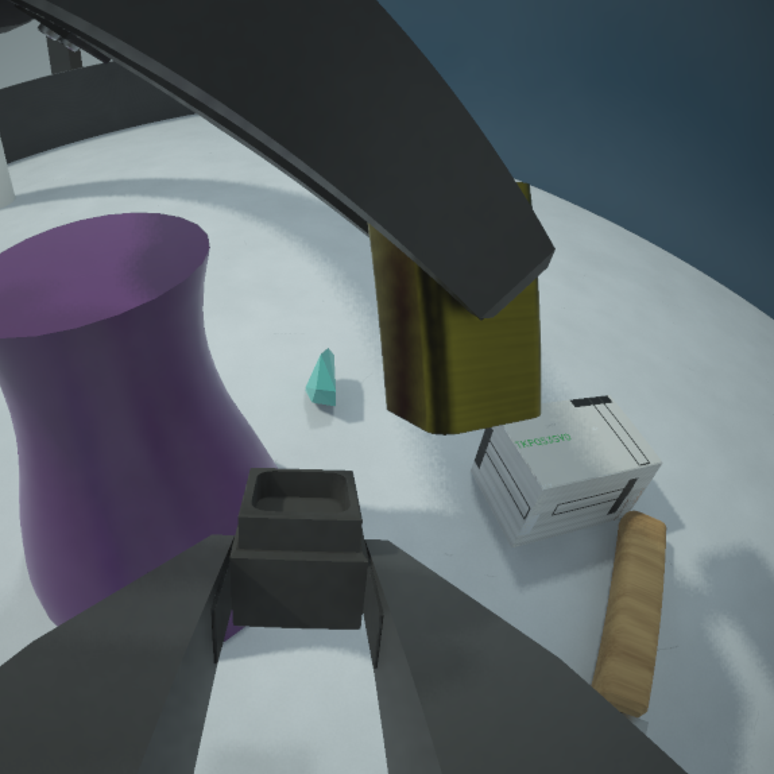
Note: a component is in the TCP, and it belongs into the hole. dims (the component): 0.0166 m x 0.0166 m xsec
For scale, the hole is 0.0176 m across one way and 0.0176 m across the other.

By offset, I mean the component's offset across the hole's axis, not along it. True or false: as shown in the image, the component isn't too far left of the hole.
True
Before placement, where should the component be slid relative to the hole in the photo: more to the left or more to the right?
It should be slid more to the left.
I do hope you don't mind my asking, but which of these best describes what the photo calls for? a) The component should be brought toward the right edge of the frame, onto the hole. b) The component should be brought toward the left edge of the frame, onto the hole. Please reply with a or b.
b
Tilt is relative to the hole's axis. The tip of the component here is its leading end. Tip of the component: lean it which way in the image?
Left
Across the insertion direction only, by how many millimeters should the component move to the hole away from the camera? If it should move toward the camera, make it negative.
+21.3 mm
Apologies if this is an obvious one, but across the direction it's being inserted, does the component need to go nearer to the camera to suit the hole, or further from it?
further
